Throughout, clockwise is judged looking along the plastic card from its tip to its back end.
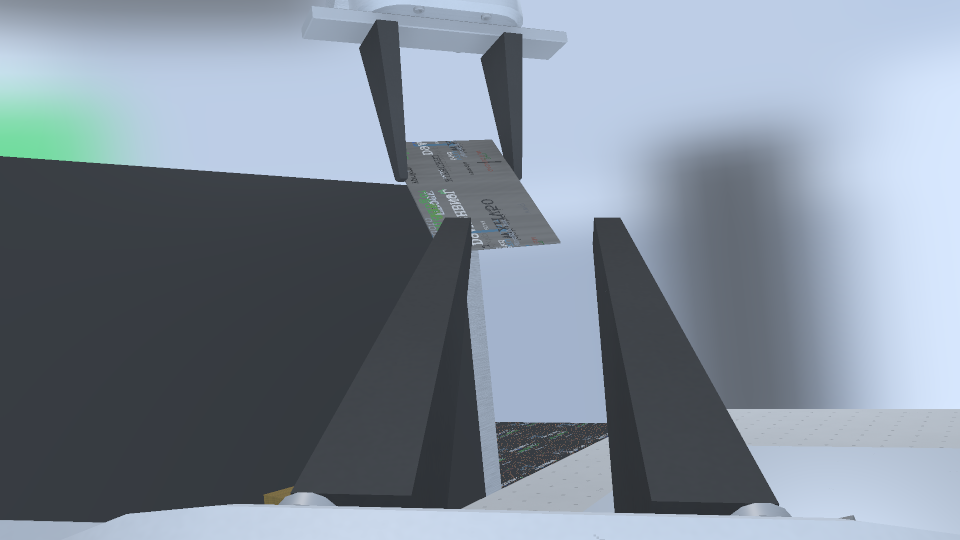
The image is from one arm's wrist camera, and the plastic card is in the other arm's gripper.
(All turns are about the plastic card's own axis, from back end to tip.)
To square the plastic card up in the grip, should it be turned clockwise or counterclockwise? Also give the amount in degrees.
5 degrees clockwise
